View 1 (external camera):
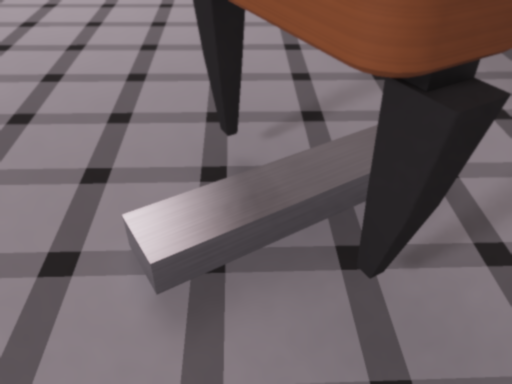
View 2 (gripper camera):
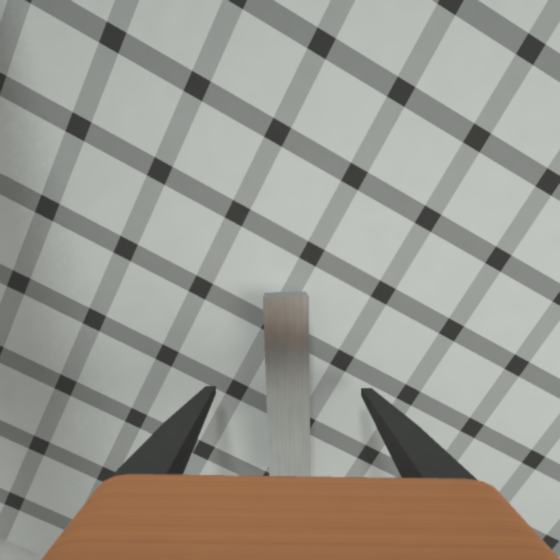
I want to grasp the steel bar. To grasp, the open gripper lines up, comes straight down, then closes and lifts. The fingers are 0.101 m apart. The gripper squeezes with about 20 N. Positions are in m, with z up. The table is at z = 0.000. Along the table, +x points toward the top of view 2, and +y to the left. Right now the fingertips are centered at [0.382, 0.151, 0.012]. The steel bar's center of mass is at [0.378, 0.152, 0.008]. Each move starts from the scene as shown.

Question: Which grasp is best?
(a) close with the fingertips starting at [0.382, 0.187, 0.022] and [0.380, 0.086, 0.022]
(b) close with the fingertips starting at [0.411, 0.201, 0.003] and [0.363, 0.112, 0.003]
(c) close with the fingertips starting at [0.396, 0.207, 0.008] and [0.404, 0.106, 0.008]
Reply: (c)

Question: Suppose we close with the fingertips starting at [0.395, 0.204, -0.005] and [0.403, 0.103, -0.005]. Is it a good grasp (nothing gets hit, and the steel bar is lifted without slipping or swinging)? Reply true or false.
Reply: false

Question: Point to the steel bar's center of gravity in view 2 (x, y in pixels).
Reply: [287, 391]

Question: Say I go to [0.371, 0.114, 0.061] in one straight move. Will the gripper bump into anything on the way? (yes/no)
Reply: no

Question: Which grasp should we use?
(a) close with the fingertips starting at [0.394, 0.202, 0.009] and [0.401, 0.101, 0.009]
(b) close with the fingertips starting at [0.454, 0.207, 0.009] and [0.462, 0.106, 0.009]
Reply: (a)
